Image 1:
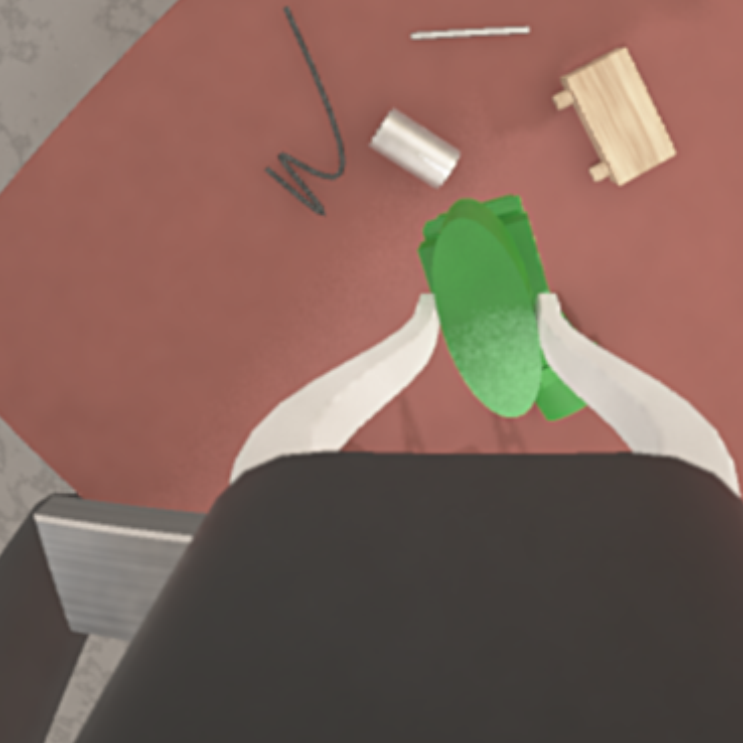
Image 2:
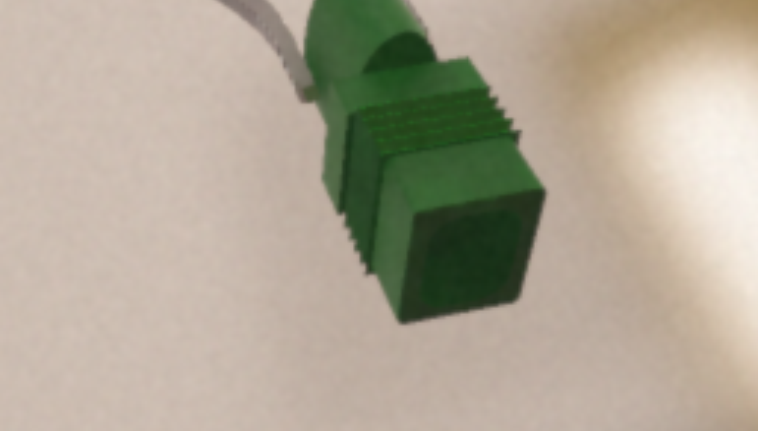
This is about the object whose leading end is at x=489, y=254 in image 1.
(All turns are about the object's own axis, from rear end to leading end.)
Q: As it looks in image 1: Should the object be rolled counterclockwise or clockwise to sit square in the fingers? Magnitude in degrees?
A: 16° clockwise
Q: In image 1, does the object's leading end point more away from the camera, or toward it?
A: away
